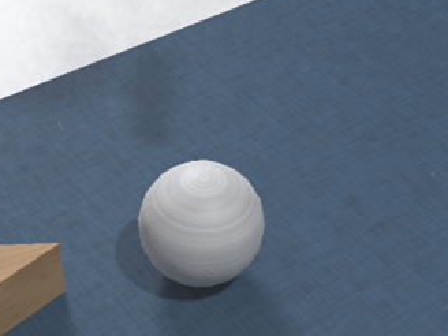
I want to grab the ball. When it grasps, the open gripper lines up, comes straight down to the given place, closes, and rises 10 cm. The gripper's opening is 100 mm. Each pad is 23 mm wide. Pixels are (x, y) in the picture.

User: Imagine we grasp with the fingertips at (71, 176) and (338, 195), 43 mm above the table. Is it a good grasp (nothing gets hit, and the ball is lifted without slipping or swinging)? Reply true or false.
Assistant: false
